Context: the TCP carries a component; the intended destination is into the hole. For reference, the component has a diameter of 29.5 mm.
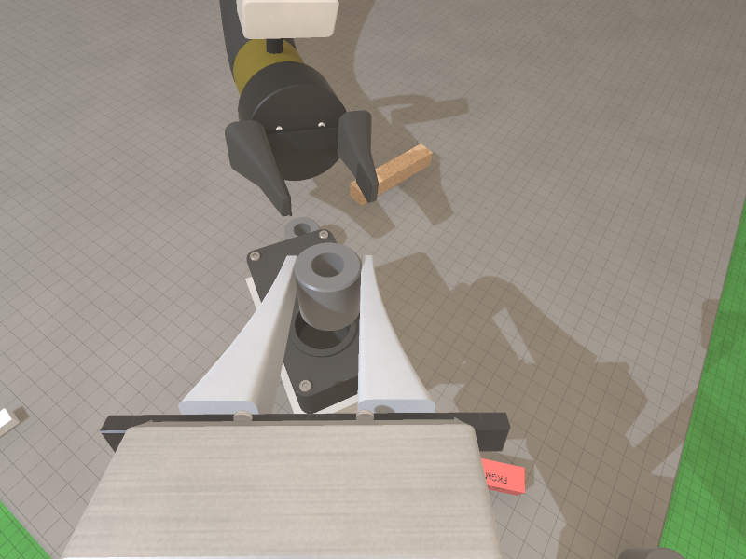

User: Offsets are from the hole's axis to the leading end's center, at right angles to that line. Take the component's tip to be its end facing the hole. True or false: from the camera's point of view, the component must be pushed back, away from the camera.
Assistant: True
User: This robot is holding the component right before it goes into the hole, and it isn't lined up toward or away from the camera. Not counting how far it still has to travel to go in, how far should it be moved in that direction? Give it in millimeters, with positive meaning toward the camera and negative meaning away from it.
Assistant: -3 mm
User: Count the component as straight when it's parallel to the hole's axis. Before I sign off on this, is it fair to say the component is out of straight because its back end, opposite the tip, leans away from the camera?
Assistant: Yes
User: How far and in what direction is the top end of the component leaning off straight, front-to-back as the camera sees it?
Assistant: 8.4° away from the camera
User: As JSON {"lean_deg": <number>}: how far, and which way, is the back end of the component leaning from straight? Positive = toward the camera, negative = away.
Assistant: {"lean_deg": -8.4}
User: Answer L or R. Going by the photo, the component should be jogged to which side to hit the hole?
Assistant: L
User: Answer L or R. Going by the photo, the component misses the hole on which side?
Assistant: R
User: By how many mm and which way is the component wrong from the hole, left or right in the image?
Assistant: 4 mm right
